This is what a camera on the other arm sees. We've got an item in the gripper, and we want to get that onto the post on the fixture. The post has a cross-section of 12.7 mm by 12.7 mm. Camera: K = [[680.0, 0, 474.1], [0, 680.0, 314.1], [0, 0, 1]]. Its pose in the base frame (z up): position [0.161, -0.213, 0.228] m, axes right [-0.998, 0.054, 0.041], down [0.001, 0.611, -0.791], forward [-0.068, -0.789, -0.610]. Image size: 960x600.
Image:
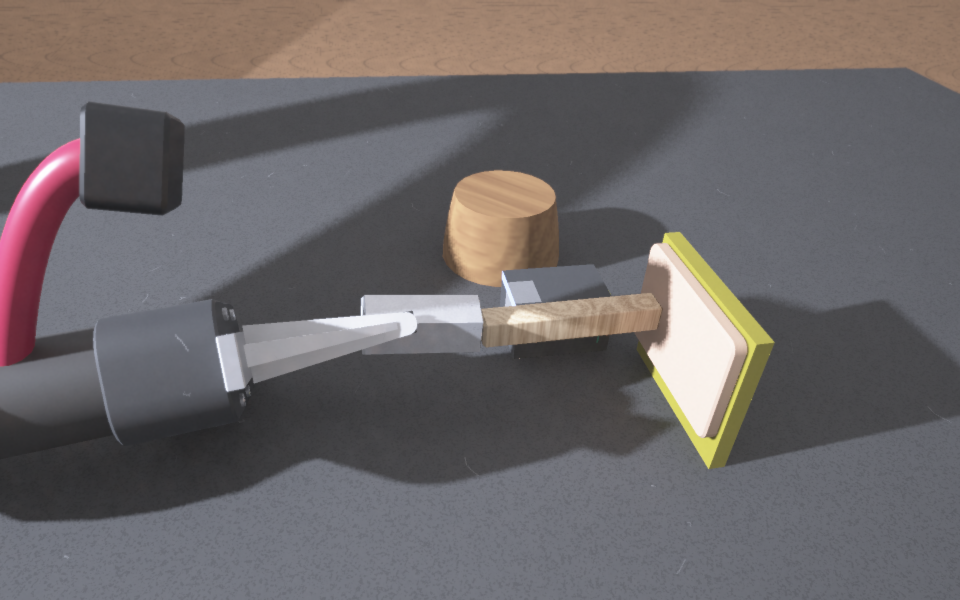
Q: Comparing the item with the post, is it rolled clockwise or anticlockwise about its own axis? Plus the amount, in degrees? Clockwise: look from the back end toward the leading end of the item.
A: anticlockwise, 11 degrees

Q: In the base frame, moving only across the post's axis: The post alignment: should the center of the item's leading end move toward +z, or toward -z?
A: -z

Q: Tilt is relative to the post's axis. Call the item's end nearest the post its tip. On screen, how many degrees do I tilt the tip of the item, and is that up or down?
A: 5°, up

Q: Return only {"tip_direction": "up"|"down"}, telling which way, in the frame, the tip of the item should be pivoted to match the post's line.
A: {"tip_direction": "up"}

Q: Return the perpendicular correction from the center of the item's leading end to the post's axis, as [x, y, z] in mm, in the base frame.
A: [-0.1, 0.8, -2.0]

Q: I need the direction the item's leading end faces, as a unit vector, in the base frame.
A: [-0.98, -0.15, -0.11]

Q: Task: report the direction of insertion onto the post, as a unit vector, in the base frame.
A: [-0.99, -0.15, 0.00]

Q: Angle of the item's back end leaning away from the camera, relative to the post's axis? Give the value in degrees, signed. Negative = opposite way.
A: -4

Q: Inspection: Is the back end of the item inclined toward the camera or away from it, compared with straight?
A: The back end is inclined 4° toward the camera.

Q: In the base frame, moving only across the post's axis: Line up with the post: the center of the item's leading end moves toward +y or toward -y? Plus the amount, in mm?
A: +y, 0.8 mm

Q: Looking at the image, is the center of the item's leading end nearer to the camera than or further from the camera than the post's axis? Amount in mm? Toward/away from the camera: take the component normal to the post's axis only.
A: Can't tell exactly from this view: somewhere between 5.0 mm nearer and 5.0 mm further. I'd look again from closer, or from another side.

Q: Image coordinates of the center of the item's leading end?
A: (475, 324)

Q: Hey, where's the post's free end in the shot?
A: (480, 328)

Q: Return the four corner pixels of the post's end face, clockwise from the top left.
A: (478, 311), (483, 326), (482, 345), (477, 330)

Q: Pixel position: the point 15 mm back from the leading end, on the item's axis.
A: (441, 324)

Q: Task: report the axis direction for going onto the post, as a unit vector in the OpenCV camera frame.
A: [0.98, -0.09, 0.19]

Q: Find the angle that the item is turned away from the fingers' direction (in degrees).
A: 10 degrees

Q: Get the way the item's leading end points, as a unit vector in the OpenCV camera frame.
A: [0.97, -0.01, 0.25]

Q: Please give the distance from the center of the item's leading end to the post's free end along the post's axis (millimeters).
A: 2.3 mm

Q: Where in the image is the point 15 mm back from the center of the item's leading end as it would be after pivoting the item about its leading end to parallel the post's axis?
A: (441, 327)

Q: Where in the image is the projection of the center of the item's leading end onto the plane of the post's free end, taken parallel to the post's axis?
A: (480, 323)
